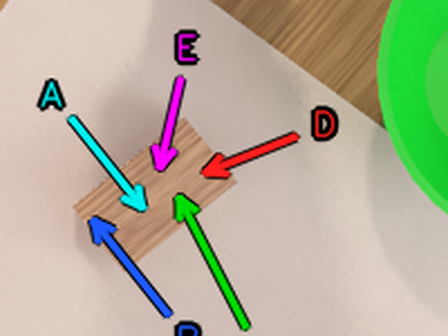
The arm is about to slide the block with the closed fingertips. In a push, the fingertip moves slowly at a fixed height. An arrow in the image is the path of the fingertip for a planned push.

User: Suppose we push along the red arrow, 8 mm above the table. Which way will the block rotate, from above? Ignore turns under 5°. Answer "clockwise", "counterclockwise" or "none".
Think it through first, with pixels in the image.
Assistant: The push goes from (295, 136) to (206, 172).
In the image, it goes mostly left.
The center of mass is at (153, 193).
The push's line passes through the center of mass.
Pushing left, through the center of mass, slides it with almost no turn.
Answer: none
